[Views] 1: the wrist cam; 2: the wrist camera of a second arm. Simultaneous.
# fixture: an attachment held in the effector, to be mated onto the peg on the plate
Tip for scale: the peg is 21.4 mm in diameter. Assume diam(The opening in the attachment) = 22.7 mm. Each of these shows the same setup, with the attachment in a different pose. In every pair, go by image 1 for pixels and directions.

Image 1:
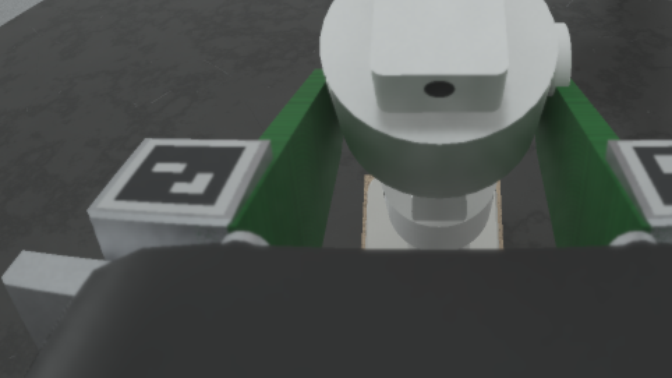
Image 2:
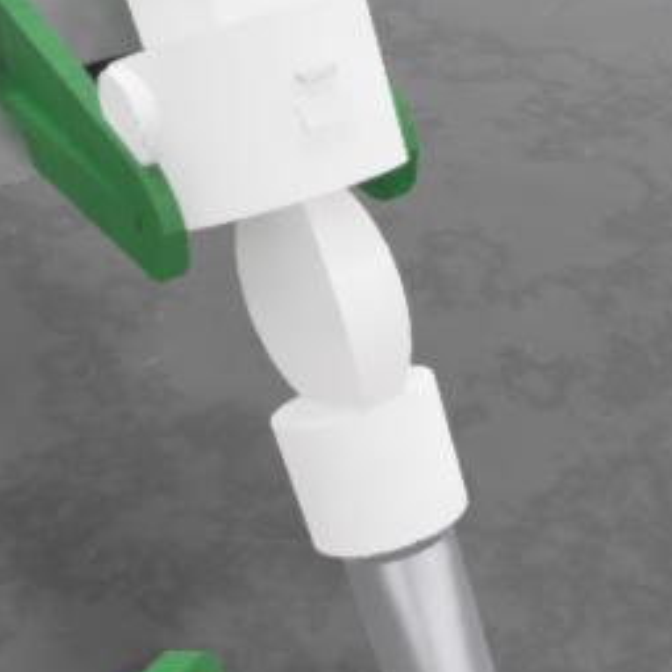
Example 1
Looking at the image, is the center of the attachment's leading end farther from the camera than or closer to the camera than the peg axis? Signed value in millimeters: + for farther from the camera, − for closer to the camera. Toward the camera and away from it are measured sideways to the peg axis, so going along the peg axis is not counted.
0
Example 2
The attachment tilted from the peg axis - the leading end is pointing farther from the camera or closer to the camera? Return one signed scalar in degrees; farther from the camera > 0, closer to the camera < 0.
0
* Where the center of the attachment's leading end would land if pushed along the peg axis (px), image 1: [439, 207]
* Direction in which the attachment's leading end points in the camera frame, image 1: [0.00, 0.49, 0.87]

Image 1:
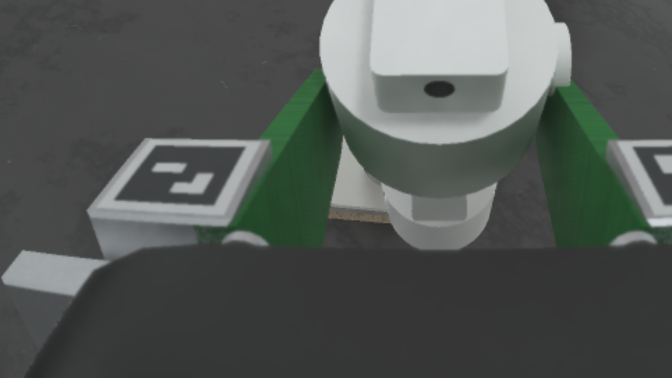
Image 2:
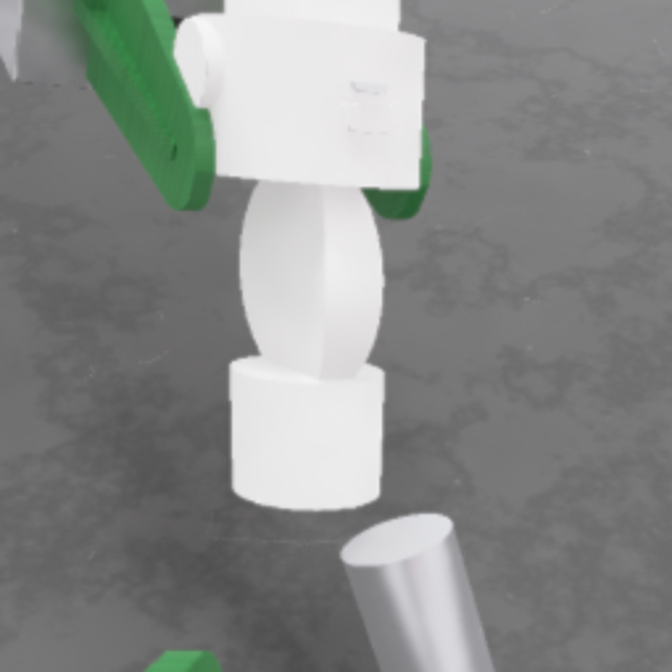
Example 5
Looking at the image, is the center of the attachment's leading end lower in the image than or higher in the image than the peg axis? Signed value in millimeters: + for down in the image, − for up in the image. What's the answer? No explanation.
+29
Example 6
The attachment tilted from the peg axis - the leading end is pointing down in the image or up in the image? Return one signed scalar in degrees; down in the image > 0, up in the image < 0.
+7
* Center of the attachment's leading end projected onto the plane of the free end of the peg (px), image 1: [432, 207]
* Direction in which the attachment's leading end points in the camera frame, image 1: [0.00, 0.49, 0.87]
